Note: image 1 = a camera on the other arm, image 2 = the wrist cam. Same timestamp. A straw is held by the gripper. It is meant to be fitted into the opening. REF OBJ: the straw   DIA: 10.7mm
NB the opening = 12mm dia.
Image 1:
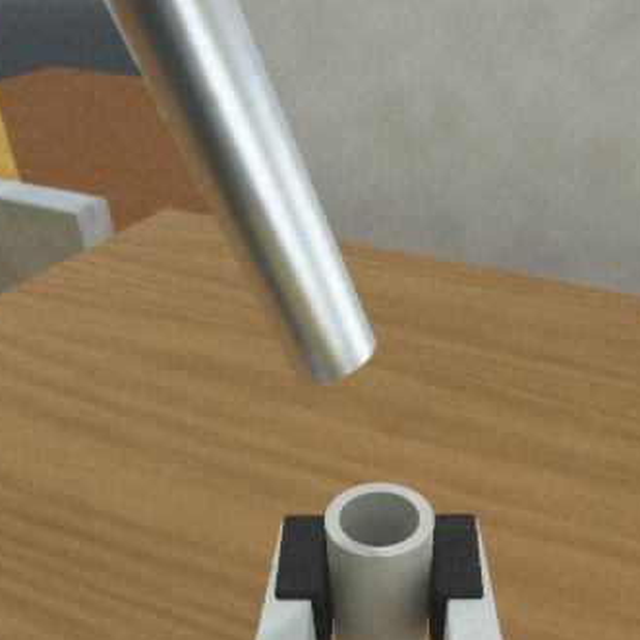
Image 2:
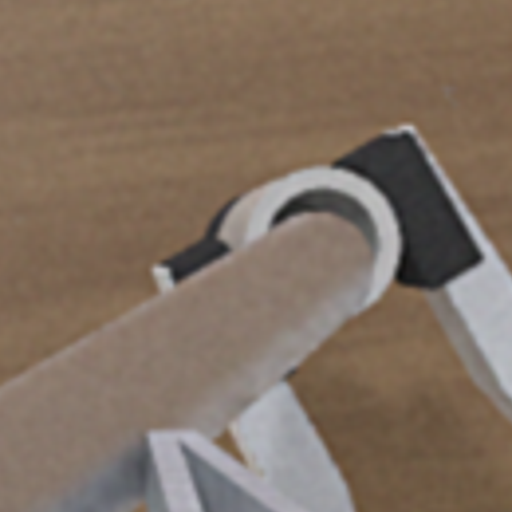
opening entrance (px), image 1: [379, 518]
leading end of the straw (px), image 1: [334, 357]
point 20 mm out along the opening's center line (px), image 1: [377, 401]
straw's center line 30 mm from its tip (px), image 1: [210, 86]
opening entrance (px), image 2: [322, 244]
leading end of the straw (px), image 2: [317, 269]
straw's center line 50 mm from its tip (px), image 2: [193, 359]
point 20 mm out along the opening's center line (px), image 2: [352, 239]
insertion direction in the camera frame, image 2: [0.00, -0.02, 1.00]
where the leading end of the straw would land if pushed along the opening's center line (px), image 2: [281, 272]
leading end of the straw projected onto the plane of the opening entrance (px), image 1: [344, 519]
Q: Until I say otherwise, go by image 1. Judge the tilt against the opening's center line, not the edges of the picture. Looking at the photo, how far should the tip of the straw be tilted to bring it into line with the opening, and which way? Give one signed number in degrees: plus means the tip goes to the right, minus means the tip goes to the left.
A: -20°
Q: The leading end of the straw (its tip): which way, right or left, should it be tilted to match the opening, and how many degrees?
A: Left, 20°
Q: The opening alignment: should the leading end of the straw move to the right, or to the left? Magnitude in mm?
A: right, 5 mm
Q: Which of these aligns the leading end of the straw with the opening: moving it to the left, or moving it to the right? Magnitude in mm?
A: right, 5 mm
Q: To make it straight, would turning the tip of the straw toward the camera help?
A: No
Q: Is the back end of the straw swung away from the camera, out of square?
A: Yes
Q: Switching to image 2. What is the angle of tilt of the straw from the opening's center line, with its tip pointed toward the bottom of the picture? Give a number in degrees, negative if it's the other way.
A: -8
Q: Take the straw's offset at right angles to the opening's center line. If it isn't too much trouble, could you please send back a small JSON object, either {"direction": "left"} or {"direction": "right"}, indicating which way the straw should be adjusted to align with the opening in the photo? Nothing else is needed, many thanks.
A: {"direction": "right"}
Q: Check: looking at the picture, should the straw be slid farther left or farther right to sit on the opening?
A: Farther right
